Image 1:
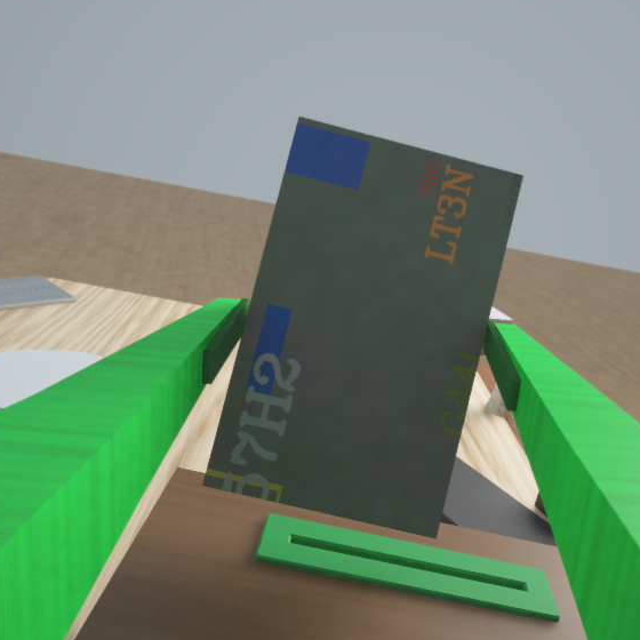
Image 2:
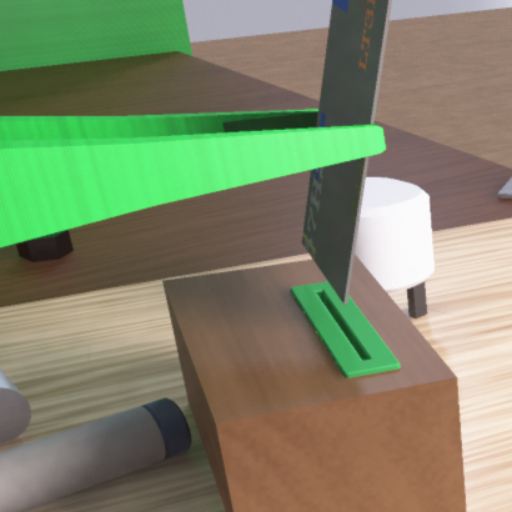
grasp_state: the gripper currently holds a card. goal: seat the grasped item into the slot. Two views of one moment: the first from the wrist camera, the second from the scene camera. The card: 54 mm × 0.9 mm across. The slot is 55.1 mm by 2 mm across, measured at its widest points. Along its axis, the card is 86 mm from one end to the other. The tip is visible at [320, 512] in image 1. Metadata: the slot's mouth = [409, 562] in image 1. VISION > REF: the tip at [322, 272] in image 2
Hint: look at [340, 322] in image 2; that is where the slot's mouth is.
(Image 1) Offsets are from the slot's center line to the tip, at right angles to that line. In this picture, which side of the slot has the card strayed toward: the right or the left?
It has strayed toward the left.
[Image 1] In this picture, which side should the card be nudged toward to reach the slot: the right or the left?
It should be nudged toward the right.
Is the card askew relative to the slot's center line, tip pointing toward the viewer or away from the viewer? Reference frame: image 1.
toward
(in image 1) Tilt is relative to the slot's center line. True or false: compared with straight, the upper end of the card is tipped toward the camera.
False
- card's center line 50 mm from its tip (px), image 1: [374, 296]
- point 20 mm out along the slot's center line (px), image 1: [430, 486]
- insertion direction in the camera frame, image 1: [-0.23, 0.95, 0.20]
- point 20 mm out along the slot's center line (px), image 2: [332, 255]
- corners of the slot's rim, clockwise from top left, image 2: [315, 291], [322, 290], [369, 357], [362, 359]
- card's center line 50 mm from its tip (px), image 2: [345, 103]
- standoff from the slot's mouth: 0.7 cm
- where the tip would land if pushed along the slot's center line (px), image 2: [325, 295]
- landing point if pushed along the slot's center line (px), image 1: [313, 540]
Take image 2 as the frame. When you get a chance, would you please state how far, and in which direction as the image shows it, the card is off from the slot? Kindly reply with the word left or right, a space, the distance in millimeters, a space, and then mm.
left 3 mm
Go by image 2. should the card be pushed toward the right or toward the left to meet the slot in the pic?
toward the right
